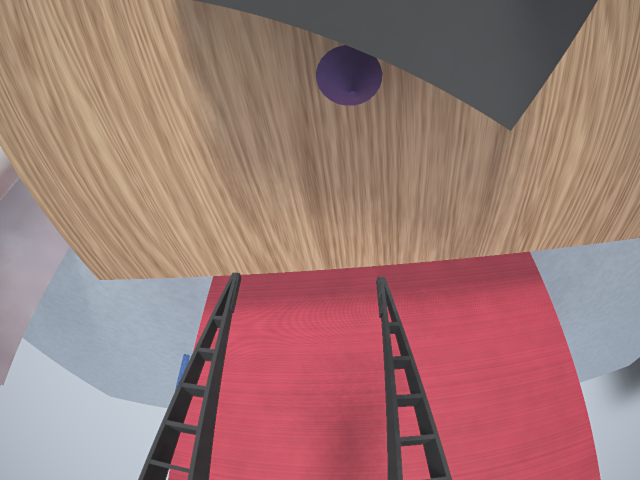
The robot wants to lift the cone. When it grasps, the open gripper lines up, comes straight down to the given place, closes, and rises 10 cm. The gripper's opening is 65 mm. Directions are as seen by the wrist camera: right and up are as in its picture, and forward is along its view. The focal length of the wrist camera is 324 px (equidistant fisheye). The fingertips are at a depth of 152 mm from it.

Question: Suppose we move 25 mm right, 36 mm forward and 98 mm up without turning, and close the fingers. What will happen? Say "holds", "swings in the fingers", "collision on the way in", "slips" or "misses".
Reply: misses

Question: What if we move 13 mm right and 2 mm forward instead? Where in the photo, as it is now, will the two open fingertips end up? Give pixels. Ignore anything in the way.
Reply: (266, 275) and (401, 278)

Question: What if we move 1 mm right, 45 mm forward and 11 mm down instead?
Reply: (260, 284) and (365, 287)

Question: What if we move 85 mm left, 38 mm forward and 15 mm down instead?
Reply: (135, 288) and (224, 295)

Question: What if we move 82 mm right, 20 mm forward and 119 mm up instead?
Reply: (392, 69) and (489, 82)

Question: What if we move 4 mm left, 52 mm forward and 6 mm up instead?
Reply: (254, 257) and (356, 259)

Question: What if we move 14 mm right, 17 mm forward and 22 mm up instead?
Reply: (274, 230) and (397, 233)

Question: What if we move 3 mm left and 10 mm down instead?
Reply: (236, 295) and (370, 299)

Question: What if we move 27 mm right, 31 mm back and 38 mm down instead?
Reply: (291, 378) and (447, 375)
